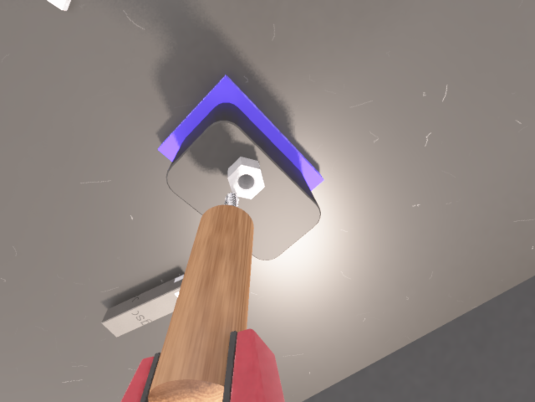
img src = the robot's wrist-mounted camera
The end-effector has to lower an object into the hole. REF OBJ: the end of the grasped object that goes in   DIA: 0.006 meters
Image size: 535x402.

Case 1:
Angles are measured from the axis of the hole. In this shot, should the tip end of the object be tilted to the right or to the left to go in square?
It should be tilted to the left.

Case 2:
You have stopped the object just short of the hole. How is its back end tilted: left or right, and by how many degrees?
Left, 6°

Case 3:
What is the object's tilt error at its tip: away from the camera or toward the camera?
The tip is off by 8° toward the camera.

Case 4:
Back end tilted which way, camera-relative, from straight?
Away from the camera.

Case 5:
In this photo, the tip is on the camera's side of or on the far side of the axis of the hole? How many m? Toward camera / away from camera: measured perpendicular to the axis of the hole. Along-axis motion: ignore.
far side, 0.007 m
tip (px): [232, 197]
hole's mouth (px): [246, 182]
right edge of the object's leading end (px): [238, 198]
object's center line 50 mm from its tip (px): [216, 284]
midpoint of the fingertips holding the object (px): [208, 354]
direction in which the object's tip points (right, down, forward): [0.01, -0.57, 0.83]
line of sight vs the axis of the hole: 23 degrees
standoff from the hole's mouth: 0.001 m
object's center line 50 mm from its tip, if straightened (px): [231, 267]
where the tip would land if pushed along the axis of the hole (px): [232, 196]
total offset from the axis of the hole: 0.009 m
